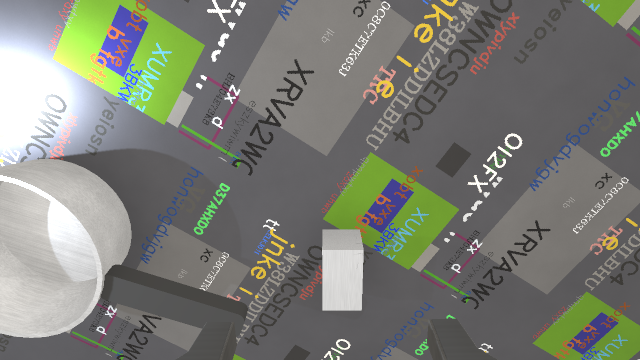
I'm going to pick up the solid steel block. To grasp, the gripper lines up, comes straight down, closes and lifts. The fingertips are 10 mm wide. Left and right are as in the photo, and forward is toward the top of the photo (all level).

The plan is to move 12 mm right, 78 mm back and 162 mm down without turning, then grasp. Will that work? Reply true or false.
true

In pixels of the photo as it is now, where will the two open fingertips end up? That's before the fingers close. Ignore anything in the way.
[299, 270] and [383, 268]

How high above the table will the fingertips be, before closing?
12 mm

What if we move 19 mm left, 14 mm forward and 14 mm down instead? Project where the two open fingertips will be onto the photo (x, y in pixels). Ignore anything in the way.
[190, 278] and [370, 275]

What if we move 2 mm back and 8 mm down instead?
[240, 321] and [421, 319]

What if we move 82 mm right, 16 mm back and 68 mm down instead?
[416, 269] and [546, 267]

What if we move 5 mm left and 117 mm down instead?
[268, 205] and [374, 203]

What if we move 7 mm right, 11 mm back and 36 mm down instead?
[269, 297] and [419, 295]

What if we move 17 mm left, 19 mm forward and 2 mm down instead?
[183, 285] and [380, 282]

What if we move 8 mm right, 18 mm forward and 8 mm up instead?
[249, 307] and [462, 303]
